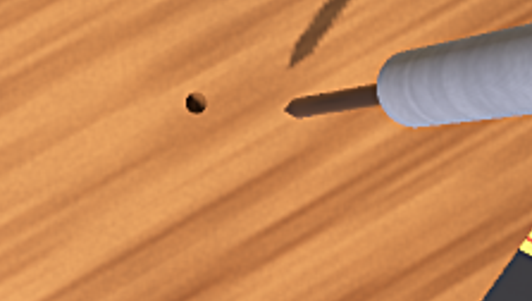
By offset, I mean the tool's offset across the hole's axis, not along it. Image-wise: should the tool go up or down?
Up
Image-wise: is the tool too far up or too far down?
Too far down
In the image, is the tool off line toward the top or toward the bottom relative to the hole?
Toward the bottom
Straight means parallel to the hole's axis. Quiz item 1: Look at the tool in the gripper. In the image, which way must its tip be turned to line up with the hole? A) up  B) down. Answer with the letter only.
A
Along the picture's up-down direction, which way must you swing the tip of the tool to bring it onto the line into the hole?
Upward
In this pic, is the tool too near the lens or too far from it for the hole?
Too far
